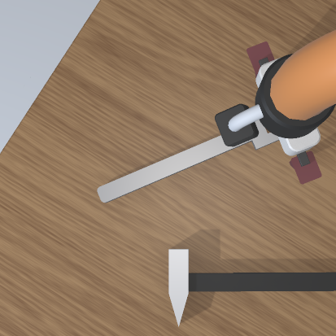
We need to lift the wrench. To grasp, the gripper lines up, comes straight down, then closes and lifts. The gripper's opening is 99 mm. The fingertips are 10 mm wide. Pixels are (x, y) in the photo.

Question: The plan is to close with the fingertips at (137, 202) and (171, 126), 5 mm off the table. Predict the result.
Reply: It swings in the fingers, since they grip too far from its center of mass.
